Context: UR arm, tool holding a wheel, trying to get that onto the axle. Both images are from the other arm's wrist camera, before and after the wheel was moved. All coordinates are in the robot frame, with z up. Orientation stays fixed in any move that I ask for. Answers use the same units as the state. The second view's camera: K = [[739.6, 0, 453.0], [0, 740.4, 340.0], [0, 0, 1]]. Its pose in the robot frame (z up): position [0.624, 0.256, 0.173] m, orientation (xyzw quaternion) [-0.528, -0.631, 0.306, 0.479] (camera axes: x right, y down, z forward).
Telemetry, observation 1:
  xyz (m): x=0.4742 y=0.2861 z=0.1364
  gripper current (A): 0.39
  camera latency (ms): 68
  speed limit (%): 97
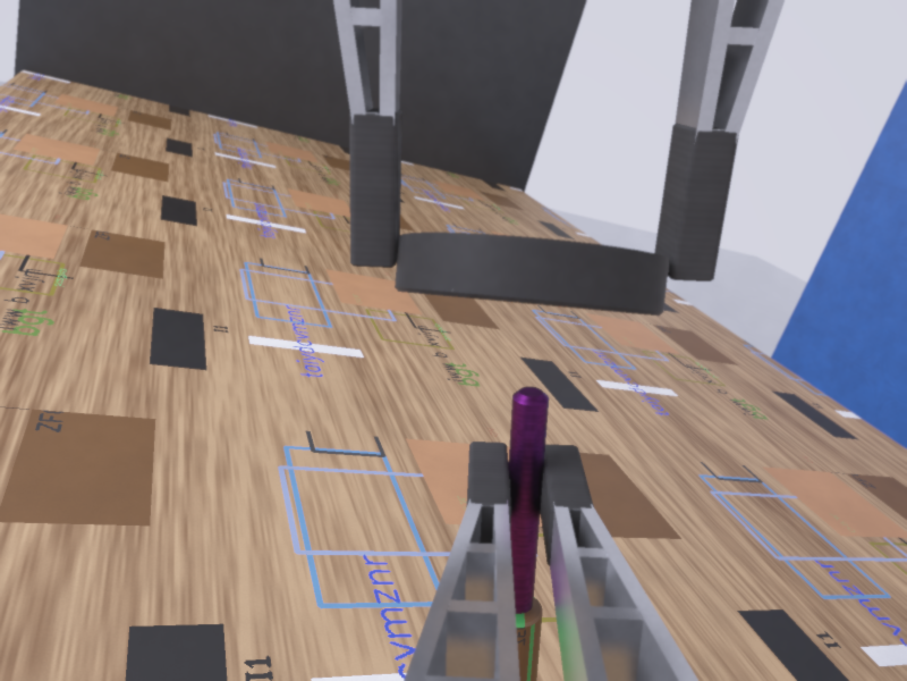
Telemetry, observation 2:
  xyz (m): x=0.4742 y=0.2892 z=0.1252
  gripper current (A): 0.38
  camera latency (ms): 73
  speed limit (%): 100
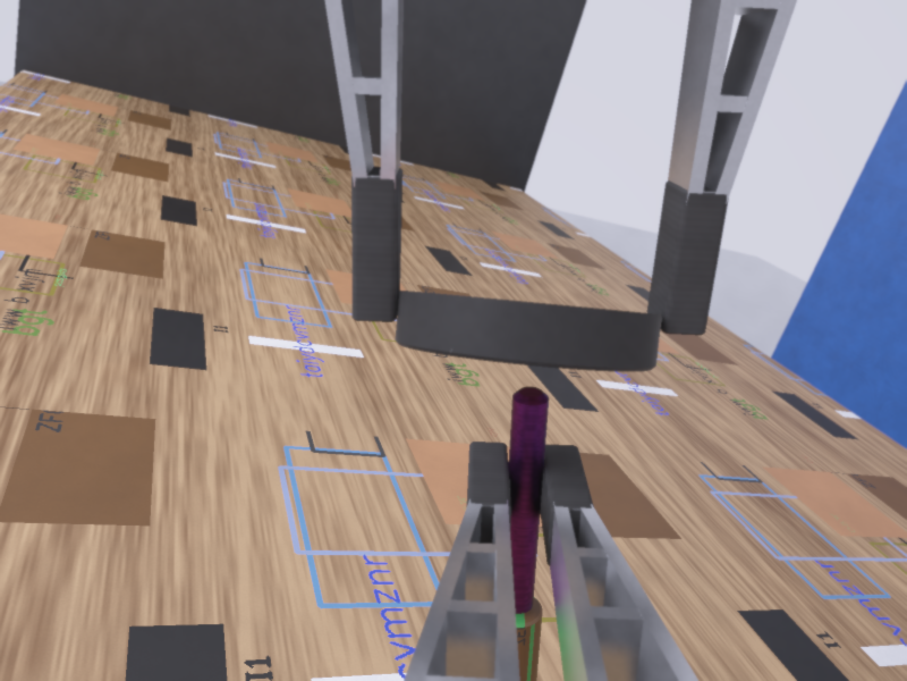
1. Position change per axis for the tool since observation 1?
x=0.0000 y=0.0031 z=-0.0112

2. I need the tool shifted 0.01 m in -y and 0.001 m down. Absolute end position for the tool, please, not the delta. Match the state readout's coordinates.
x=0.4742 y=0.2792 z=0.1242
